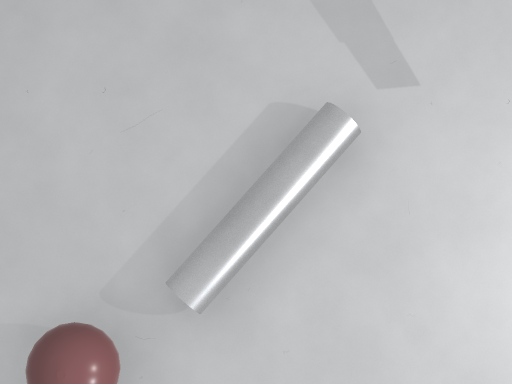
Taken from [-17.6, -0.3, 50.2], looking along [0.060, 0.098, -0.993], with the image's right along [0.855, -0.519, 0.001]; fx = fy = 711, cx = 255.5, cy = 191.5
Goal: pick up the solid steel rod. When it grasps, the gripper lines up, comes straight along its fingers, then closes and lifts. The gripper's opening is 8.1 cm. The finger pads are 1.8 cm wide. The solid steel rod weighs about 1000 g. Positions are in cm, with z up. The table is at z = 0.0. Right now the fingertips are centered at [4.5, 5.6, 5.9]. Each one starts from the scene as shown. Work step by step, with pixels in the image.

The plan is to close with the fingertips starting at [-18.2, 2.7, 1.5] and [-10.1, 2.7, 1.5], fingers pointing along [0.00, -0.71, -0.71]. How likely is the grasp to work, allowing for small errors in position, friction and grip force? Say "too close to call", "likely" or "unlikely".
Open fingertips: [224, 241] and [325, 180]
Their height above the table: 1.5 cm
Way in: a finger hits the solid steel rod at [320, 136].
Answer: unlikely

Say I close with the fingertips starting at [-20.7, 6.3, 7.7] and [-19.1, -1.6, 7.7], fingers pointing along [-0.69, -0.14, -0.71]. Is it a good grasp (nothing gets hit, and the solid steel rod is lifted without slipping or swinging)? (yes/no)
Open fingertips: [153, 206] and [244, 307]
Their height above the table: 7.7 cm
Way in: clear.
Between the pads: nothing. They close 5.5 cm to the side of it.
Answer: no

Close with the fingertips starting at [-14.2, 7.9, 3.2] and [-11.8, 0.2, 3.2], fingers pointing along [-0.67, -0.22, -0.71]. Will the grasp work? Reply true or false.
Open fingertips: [233, 142] and [326, 221]
Their height above the table: 3.2 cm
Way in: clear.
The fingers overlap it by 0.9 cm from their tips.
They meet a corner or a slope.
That's too steep for friction to hold.
Answer: false

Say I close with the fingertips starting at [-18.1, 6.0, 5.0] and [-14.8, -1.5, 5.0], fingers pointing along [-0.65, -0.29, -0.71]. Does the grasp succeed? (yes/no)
Open fingertips: [197, 194] and [301, 267]
Their height above the table: 5.0 cm
Way in: clear.
Between the pads: nothing. They close 1.7 cm to the side of it.
Answer: no
